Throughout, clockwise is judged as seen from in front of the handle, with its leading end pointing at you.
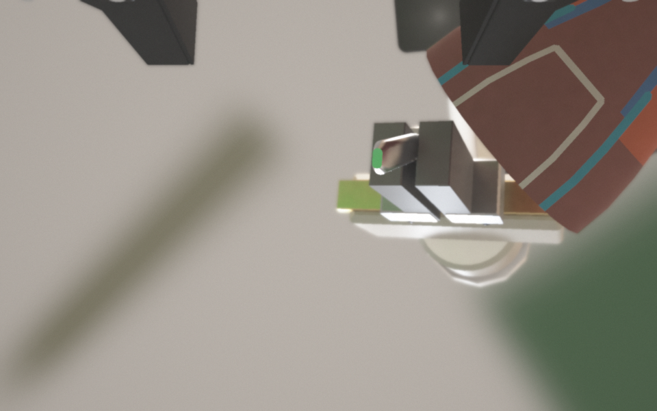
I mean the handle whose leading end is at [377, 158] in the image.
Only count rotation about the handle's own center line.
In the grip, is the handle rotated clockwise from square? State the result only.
yes
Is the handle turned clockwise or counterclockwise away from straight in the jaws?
clockwise
